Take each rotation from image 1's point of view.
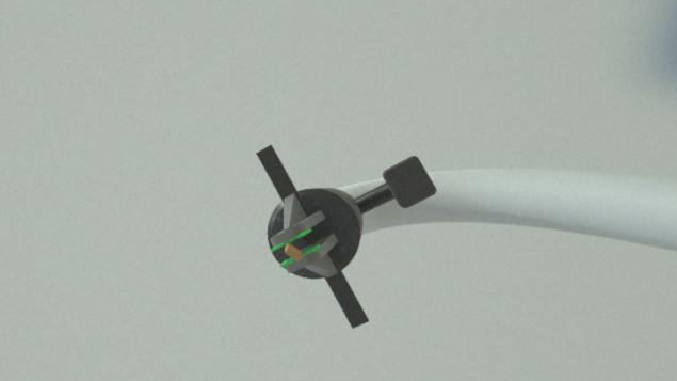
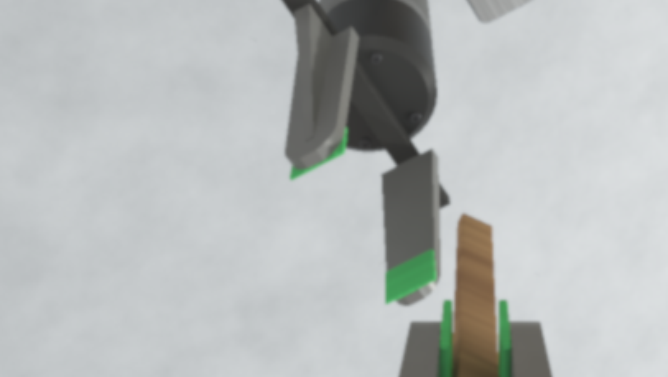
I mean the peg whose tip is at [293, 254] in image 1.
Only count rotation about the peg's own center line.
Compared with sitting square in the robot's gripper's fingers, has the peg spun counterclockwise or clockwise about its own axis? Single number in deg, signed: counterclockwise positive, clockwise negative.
26.2
